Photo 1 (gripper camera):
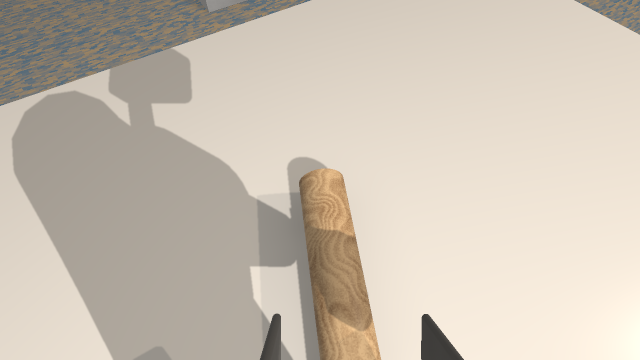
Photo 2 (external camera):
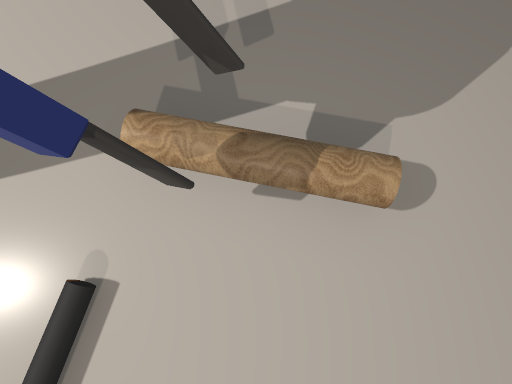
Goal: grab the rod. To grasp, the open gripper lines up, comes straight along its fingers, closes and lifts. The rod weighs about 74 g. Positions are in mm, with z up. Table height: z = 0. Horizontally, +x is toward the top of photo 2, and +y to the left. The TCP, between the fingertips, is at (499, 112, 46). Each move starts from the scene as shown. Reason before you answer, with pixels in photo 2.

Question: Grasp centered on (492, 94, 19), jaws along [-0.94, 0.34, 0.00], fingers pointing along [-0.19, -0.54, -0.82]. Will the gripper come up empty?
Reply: Open fingertips: (225, 204) and (262, 109)
Their height above the table: 19 mm
Way in: clear.
The fingers overlap it by 23 mm from their tips.
Width at the pads: 31 mm
Once gripped, the pads press on it about 10° from head-on.
Weight: about 74 g
Center of mass: (257, 157)
The pads can hold that.
Answer: No.

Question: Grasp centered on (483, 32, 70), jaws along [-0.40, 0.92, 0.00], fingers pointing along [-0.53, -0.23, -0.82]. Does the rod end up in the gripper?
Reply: Open fingertips: (314, 157) and (449, 100)
Their height above the table: 70 mm
Way in: clear.
Between the pads: nothing. They close 39 mm short of it.
Answer: No.
